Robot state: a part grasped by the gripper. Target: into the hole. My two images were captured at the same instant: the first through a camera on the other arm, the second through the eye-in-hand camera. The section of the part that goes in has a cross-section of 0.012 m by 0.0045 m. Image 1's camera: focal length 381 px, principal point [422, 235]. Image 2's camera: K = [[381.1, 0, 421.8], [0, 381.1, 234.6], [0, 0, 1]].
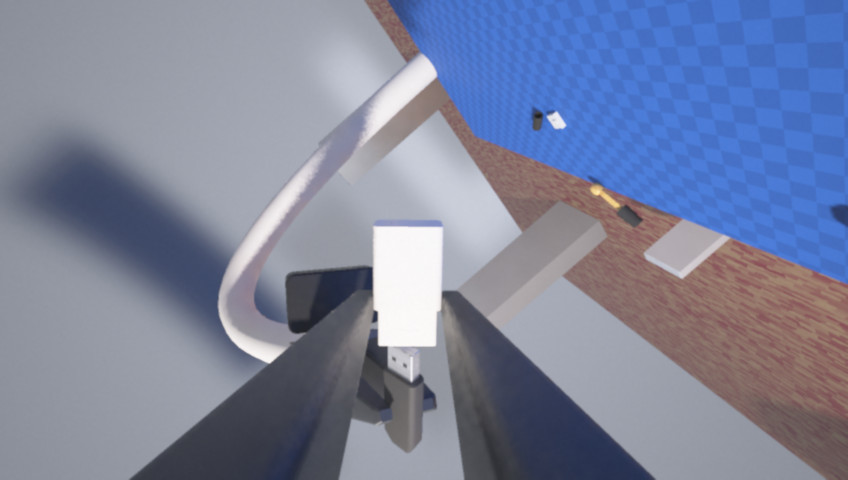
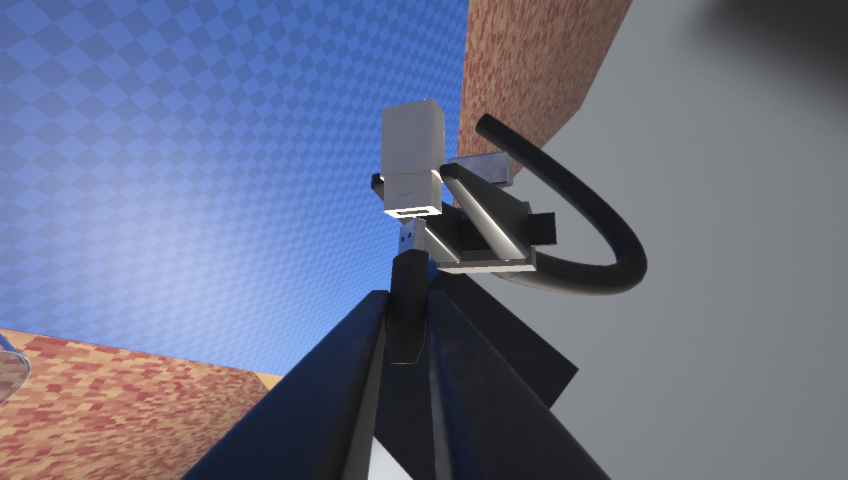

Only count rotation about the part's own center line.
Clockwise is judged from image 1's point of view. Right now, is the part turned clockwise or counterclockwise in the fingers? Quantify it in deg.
Counterclockwise, 28 deg

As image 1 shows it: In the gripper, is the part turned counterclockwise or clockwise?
Counterclockwise

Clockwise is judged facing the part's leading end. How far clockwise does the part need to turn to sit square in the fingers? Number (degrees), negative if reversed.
28
